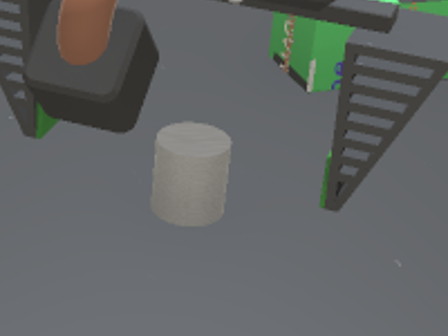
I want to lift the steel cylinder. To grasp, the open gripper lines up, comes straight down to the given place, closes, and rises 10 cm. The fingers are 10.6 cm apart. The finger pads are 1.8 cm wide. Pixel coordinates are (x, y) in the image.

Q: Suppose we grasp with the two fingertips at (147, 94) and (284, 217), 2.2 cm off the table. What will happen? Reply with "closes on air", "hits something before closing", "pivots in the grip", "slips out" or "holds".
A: holds
